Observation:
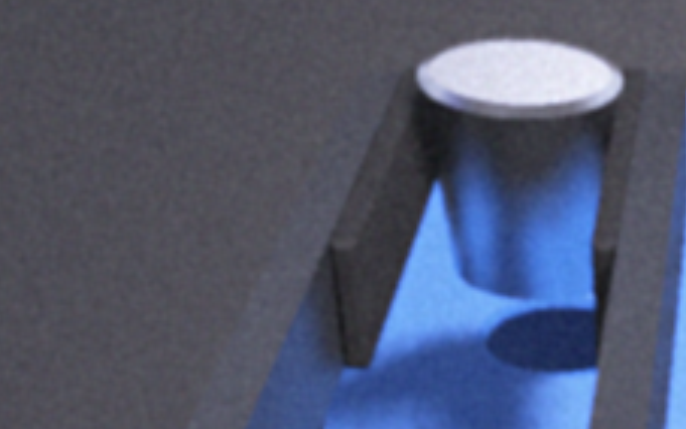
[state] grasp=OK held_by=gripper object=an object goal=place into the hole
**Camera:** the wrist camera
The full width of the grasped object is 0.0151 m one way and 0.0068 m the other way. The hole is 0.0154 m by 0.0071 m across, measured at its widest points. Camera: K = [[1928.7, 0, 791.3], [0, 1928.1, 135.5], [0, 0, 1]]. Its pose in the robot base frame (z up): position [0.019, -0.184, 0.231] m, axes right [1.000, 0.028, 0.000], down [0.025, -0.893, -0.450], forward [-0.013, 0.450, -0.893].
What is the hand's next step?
Tilt the object's tail end 5° left, pivoting on its bottom. Move the object 0.7 mm to the far side. Then push it straight in.
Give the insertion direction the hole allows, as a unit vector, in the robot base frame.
[0.00, 0.00, -1.00]
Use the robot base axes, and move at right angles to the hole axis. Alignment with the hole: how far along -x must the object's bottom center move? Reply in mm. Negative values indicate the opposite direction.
0.0
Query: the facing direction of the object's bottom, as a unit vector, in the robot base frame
[-0.08, 0.00, -1.00]
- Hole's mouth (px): [560, 336]
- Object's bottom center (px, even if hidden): [537, 269]
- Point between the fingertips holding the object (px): [530, 123]
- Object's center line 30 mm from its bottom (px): [524, 119]
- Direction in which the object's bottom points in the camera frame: [-0.08, 0.45, 0.89]
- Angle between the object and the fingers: 53°
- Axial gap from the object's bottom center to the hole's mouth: 19.2 mm
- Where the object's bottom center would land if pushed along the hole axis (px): [559, 343]
